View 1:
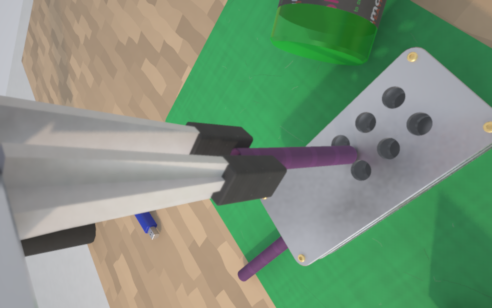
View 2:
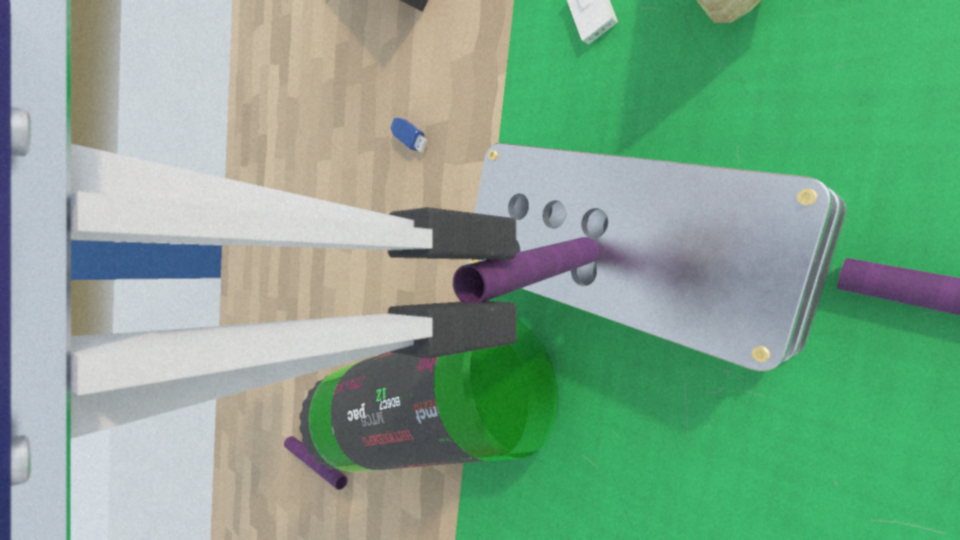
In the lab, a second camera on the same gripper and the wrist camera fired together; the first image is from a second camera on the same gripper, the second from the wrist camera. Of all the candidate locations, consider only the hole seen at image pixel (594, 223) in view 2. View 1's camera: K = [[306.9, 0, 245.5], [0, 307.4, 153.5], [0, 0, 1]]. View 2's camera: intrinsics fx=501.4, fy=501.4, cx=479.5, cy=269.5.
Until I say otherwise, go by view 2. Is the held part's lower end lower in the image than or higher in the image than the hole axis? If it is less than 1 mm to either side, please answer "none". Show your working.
Tip at (585, 250), hole at (594, 223)
Gap along the axis ≈ 1.2 mm
Pushed straight in, it lands at (586, 250)
Its miss has a component of 28.0 px down in the image
Scale that way ≈ 2.76 px/mm
Offset = 28.0 / 2.76 = 10.1 mm
Answer: lower
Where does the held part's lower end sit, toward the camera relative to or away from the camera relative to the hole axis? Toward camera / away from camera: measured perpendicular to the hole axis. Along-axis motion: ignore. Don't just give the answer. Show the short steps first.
View 2: tip at (585, 250), hole at (594, 223)
View 1: tip at (348, 154), hole at (360, 170)
Let g be the gap along the axis, d the offset away from view 2's camera, and s the offset downward in view 2
s ≈ 10.2 mm
In view 2 it looks 1.7 mm out along the axis: 0.5 g + 0.87 d - 0.05 s = 1.7
In view 1 it looks 5.1 mm out along the axis: 0.37 g - 0.72 d + 0.59 s = 5.1
Solving: g = 1.2 mm, d = 1.9 mm
Answer: away
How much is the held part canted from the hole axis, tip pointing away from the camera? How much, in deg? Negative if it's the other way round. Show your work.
Tip at (585, 250)
50 mm back along its center line: (518, 270)
If it were straight, that would be at (495, 245)
The difference has a component of 22.5 px toward the camera
At about 2.71 px/mm, that's 22.5 / 2.71 = 8.3 mm
Its tail end leans asin(8.3 / 50) = 10° that way, so its tip points away from the camera
Answer: +10
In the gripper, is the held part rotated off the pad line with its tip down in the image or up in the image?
up
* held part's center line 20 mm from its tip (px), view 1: (324, 156)
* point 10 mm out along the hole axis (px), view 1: (353, 171)
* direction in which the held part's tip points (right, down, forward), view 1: [0.81, -0.03, 0.59]
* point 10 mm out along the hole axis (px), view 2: (579, 221)
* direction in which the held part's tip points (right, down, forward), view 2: [0.55, -0.14, 0.82]
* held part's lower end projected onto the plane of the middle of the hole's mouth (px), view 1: (349, 154)
